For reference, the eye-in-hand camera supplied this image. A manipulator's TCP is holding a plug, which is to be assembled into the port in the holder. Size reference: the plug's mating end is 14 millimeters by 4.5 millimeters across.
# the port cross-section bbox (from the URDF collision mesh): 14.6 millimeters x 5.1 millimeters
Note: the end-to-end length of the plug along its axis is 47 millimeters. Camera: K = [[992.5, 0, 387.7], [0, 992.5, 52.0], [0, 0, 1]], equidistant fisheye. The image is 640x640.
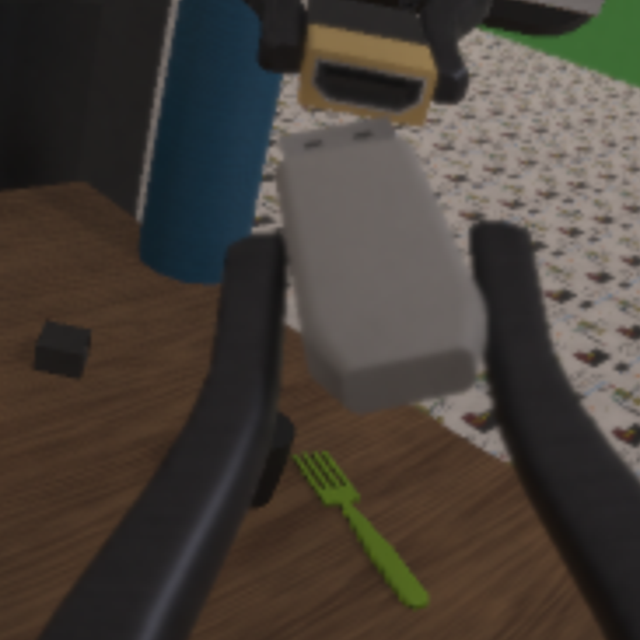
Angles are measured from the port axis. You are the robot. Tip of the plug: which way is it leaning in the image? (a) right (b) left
b

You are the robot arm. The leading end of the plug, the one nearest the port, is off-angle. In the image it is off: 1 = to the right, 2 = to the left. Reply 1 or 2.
2

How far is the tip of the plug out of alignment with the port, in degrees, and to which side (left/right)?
6 degrees, left

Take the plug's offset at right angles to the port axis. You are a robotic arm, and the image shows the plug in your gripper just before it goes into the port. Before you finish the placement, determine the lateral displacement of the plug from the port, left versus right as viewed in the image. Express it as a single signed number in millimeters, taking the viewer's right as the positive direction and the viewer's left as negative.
-4.8 mm

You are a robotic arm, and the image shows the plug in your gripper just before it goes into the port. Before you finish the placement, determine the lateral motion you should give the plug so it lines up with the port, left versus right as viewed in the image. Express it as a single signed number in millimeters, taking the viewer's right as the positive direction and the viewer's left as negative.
+4.8 mm

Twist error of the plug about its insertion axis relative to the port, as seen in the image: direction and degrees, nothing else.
counterclockwise 20°

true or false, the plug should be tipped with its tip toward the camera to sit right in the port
false

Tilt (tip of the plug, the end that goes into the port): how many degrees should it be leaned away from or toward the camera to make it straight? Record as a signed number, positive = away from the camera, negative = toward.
2°

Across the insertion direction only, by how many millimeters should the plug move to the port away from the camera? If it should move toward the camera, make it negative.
-2.0 mm

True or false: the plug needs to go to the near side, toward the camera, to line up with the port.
True
